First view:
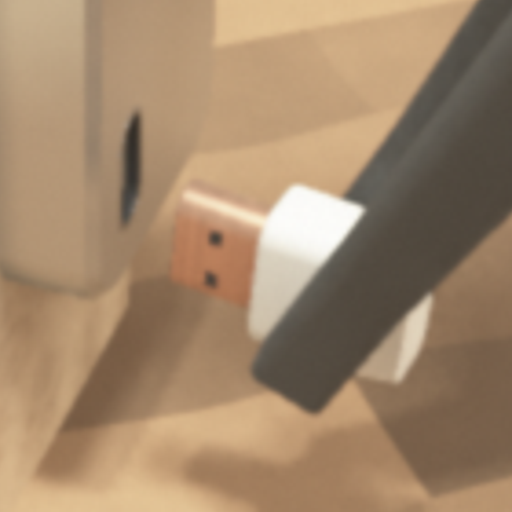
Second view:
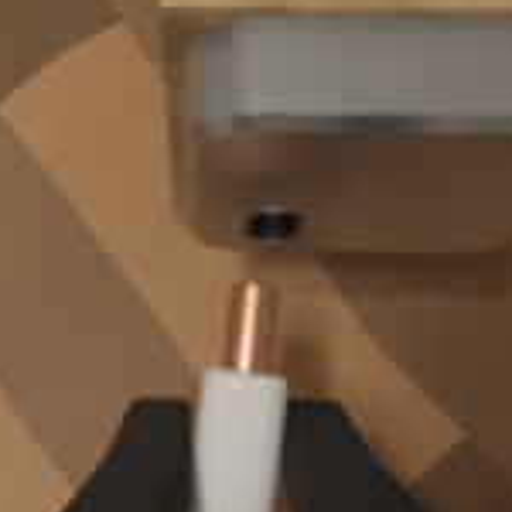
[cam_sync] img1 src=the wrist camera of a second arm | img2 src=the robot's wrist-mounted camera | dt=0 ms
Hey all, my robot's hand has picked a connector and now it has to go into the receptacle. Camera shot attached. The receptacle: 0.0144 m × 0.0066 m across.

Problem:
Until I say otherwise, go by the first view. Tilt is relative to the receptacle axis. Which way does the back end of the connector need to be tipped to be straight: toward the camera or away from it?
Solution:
The back end needs to be tipped away from the camera.
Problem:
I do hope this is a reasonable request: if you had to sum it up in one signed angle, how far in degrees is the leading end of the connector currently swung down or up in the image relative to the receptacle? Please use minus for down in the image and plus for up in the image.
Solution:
+7°
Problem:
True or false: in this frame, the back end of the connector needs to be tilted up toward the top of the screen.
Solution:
True
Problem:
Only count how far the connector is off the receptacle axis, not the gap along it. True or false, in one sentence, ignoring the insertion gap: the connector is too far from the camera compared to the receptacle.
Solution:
True, it is too far from the camera.
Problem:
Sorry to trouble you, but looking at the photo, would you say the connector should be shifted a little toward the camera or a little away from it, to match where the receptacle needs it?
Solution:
toward
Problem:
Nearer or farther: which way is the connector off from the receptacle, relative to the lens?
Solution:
Farther
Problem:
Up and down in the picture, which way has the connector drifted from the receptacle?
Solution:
Down
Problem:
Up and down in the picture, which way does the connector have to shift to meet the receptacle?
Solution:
Up
